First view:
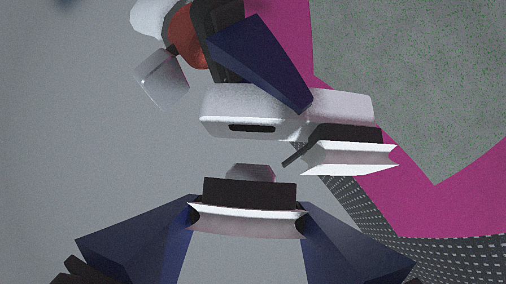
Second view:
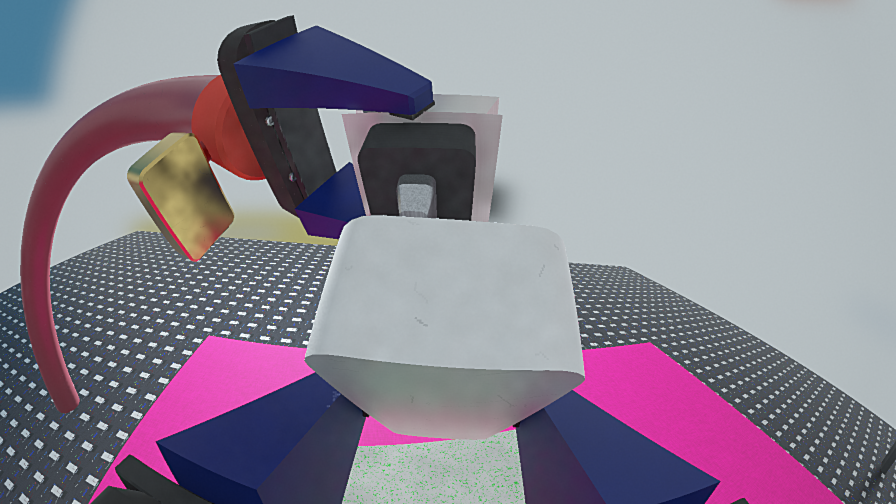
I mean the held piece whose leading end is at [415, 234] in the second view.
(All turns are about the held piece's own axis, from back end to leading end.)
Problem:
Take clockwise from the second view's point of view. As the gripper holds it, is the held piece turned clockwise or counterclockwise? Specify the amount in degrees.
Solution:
Clockwise, 2 deg
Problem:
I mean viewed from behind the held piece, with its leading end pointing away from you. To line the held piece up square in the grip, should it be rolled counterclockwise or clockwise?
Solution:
Clockwise
